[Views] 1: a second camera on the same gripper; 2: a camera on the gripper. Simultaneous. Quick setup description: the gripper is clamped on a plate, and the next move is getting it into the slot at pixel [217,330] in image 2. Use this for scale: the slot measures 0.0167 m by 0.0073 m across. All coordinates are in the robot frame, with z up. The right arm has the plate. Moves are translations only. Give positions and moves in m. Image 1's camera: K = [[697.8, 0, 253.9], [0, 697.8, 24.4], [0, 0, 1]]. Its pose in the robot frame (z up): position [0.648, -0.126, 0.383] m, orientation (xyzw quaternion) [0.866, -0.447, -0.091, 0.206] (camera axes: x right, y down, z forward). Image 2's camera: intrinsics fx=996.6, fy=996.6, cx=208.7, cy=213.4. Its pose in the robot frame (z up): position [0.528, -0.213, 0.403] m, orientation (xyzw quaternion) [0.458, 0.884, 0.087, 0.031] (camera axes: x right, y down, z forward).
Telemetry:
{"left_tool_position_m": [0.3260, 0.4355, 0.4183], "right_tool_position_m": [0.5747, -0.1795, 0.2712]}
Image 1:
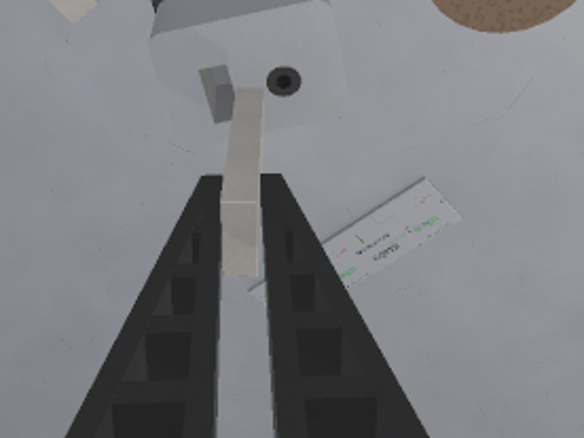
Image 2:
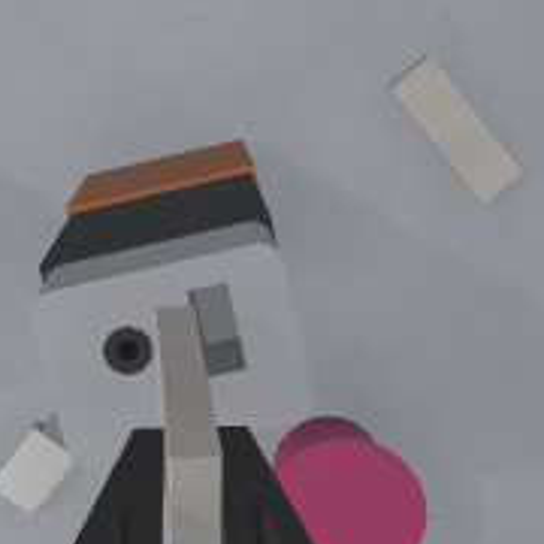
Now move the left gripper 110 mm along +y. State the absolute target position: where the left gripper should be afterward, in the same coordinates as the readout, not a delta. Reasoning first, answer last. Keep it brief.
Now at [0.3260, 0.4355, 0.4183]
Move by [0.0000, 0.1100, 0.0000]
x: 0.3260 + 0.0000 = 0.3260
y: 0.4355 + 0.1100 = 0.5455
z: 0.4183 + 0.0000 = 0.4183
Answer: [0.3260, 0.5455, 0.4183]
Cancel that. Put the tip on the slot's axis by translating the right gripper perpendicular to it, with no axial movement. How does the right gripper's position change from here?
[-0.0043, 0.0060, 0.0000]
